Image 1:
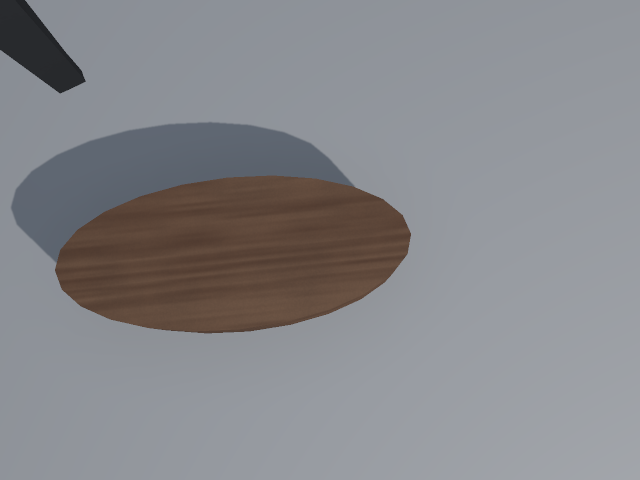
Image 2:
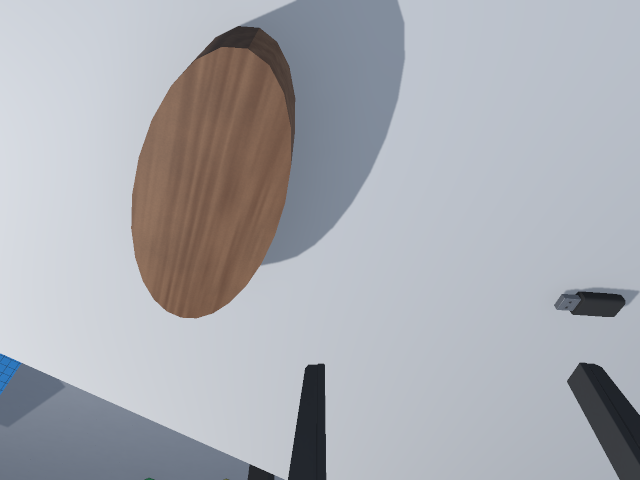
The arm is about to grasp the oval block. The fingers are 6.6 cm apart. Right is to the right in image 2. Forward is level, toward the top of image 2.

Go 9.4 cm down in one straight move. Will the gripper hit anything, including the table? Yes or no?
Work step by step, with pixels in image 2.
Path of the gripper's tip: (448, 371) to (395, 187)
Height above the table: 13.2 cm to 3.8 cm
Nothing is in the way.
Answer: No
